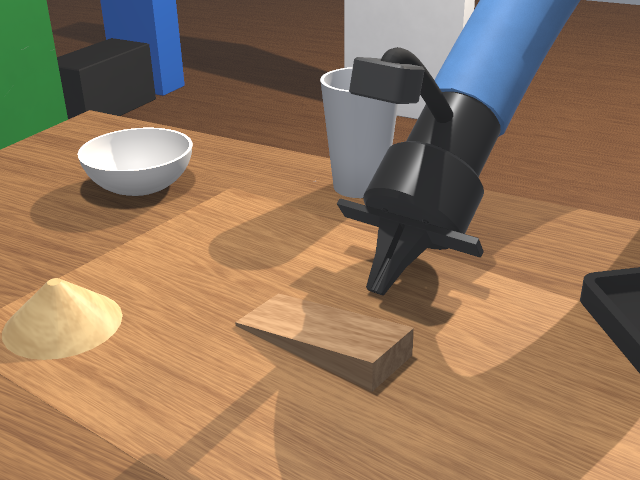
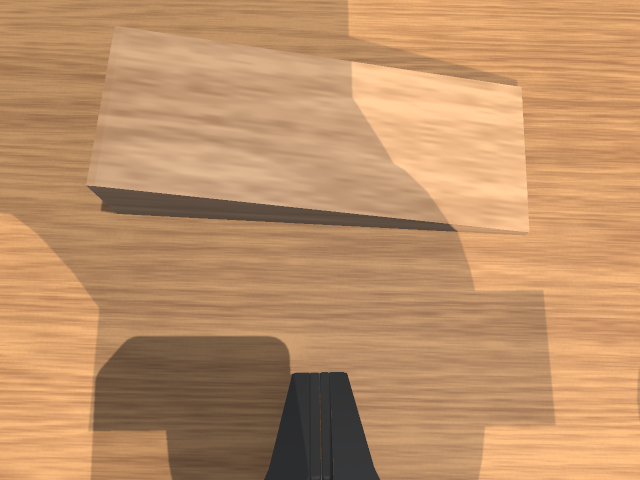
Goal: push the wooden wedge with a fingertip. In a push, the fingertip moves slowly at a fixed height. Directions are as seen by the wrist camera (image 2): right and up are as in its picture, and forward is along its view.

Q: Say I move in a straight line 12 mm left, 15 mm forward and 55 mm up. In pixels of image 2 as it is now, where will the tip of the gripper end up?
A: [277, 168]

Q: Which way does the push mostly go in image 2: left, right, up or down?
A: up

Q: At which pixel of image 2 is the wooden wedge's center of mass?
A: [273, 136]

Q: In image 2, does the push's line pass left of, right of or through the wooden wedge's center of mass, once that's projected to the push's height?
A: Through it

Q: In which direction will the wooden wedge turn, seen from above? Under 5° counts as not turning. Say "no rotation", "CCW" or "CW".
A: no rotation

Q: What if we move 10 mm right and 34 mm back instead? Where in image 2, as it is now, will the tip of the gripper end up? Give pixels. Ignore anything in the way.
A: [374, 421]

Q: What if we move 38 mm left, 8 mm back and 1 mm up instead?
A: [160, 380]

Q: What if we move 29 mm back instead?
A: [319, 413]
